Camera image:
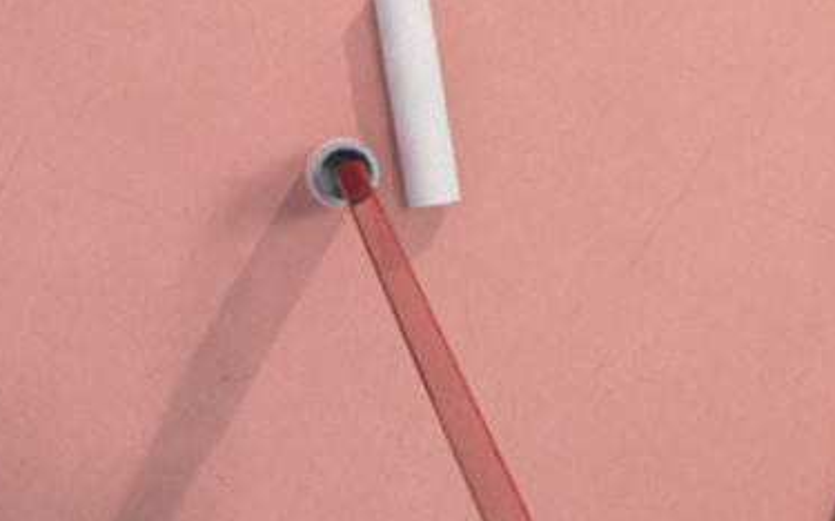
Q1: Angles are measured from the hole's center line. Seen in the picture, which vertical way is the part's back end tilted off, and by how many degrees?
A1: Down, 25°
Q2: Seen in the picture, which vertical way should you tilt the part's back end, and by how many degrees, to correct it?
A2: Up, 25°
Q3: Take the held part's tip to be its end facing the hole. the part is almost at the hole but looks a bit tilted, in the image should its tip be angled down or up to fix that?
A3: its tip should be angled down.
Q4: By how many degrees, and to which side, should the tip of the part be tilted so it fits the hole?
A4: 9° to the right
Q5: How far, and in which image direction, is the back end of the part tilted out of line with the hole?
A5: 9° to the right
